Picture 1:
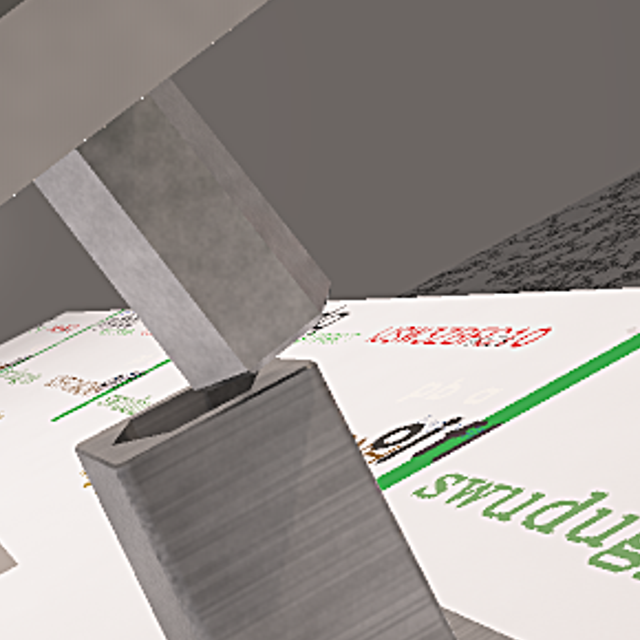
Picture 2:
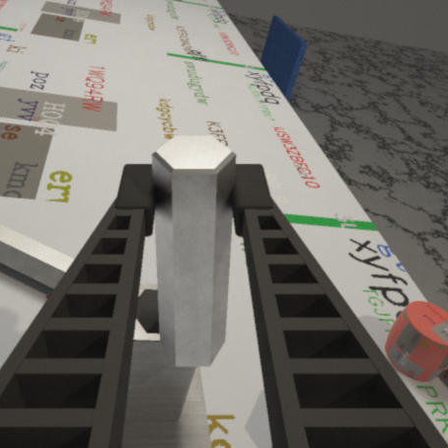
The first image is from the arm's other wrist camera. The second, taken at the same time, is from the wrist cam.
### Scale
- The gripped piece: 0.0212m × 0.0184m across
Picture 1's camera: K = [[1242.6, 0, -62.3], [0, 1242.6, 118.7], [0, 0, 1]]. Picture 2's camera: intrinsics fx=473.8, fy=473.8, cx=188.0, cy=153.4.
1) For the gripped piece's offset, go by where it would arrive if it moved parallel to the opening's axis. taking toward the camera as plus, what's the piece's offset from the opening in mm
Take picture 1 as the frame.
+14.7 mm
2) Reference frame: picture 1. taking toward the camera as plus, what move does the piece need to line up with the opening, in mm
-14.7 mm
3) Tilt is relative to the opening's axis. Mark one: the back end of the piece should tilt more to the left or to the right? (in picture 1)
right
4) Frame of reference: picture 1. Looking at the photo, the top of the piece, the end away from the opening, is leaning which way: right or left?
left
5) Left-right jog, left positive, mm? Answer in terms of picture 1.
12.7 mm
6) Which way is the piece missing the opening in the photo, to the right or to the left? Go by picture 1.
It's missing it to the right.
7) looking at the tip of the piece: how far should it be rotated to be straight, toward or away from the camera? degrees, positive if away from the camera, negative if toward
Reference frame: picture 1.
-2.2°
